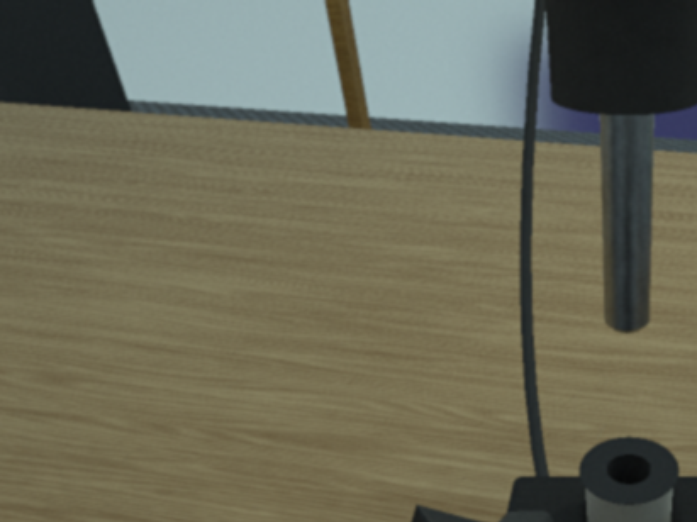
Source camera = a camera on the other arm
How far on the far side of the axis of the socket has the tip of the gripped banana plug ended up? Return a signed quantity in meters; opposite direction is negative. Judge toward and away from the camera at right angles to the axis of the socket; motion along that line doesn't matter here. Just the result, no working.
-0.001
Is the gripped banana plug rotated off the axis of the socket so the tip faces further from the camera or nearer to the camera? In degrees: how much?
5° nearer
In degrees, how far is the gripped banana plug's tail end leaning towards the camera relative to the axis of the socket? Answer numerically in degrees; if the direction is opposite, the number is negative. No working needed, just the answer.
-5
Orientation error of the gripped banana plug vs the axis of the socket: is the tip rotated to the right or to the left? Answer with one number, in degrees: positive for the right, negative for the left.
0
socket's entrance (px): [629, 469]
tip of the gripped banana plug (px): [627, 326]
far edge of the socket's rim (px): [629, 454]
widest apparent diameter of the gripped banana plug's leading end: 32 px
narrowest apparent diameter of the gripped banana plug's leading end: 15 px
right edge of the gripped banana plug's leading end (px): [643, 326]
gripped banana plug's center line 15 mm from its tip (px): [627, 141]
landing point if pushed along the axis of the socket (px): [627, 475]
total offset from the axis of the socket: 0.001 m
